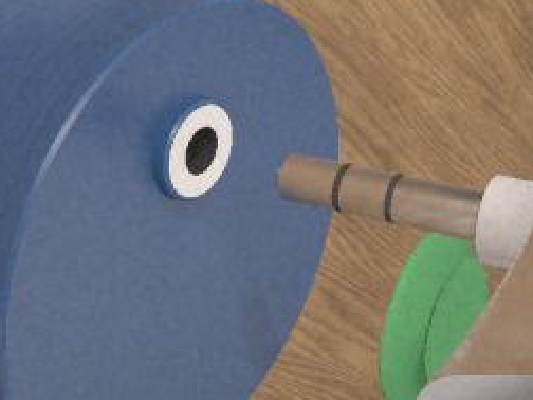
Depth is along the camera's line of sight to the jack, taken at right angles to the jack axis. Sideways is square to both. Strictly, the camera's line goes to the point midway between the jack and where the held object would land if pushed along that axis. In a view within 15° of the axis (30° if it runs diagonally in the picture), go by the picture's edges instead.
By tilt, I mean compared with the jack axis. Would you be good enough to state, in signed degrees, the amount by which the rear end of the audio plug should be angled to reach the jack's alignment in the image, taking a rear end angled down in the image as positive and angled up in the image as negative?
+3.2°
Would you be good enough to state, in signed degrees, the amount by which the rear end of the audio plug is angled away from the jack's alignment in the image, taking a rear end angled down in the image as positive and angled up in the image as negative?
-3.2°
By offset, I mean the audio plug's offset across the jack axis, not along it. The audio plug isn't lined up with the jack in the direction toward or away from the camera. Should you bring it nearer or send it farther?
Nearer
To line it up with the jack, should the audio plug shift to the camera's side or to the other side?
the camera's side
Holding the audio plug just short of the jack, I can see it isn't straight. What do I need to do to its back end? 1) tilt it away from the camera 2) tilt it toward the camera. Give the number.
2
